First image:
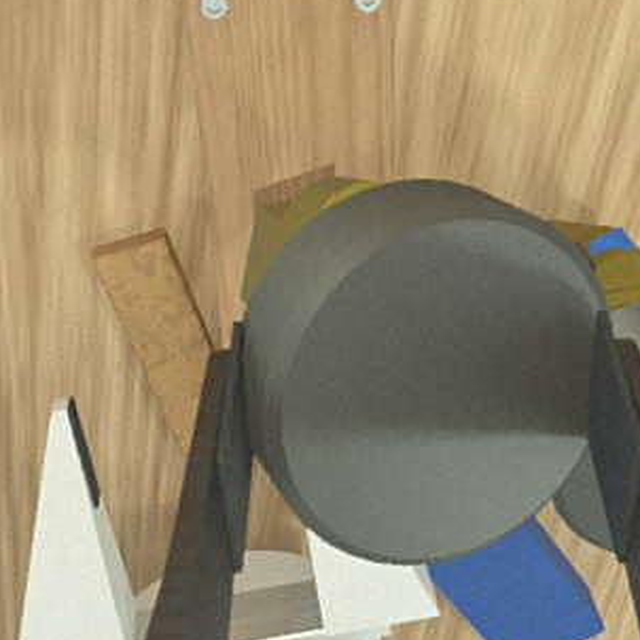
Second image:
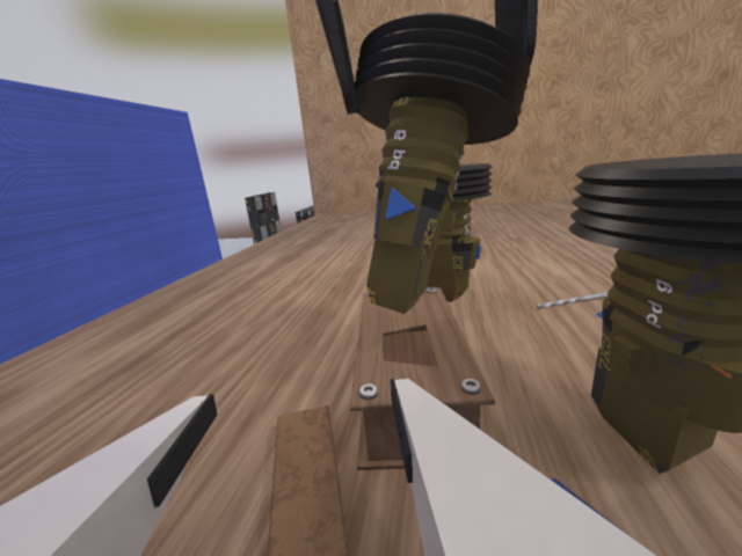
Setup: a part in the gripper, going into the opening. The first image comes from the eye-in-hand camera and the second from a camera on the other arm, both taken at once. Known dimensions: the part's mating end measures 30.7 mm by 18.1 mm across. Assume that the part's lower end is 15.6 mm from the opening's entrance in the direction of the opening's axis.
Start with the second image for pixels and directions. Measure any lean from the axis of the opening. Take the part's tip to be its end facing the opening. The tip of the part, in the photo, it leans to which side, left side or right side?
left
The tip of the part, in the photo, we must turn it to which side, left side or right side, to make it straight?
right
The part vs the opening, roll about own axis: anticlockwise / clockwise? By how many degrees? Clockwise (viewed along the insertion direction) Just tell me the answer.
clockwise, 17°
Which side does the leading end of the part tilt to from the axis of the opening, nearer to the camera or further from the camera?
nearer
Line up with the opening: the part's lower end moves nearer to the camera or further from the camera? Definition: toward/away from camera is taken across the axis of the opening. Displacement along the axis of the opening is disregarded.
nearer
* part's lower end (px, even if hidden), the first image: (279, 249)
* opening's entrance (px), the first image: (296, 228)
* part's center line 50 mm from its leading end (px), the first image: (364, 321)
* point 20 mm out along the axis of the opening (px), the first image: (302, 271)
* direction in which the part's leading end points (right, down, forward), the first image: [-0.37, -0.33, 0.87]
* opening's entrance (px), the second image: (407, 344)
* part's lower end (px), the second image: (393, 304)
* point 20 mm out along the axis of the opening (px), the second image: (404, 296)
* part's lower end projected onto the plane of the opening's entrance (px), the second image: (395, 340)
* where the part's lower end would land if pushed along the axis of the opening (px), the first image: (276, 216)
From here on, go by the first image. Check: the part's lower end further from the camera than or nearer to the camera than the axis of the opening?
nearer
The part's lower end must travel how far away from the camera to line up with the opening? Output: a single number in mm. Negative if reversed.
+3.6
